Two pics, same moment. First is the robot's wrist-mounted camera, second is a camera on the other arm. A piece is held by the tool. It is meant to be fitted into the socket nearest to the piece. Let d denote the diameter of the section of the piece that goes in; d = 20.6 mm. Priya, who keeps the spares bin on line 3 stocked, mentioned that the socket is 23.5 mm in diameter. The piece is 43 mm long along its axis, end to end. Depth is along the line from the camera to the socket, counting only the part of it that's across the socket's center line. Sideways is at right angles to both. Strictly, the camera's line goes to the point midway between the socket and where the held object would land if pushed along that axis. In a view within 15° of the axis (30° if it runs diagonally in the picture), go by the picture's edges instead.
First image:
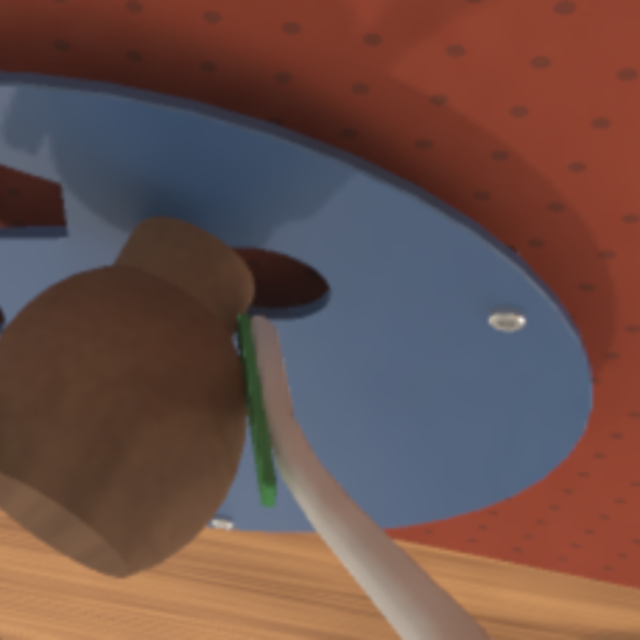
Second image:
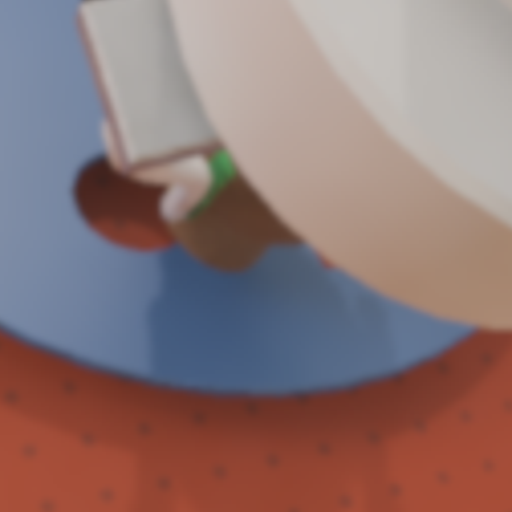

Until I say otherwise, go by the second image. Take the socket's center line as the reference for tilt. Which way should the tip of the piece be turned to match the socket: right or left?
Right
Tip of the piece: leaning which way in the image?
Left
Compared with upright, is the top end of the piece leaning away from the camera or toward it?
away
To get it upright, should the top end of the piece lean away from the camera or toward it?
toward
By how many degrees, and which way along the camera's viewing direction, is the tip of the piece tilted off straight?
12° toward the camera
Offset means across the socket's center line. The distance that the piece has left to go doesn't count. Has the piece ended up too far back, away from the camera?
No
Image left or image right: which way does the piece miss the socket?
Image right
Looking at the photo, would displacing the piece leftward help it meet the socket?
Yes
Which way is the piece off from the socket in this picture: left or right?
right
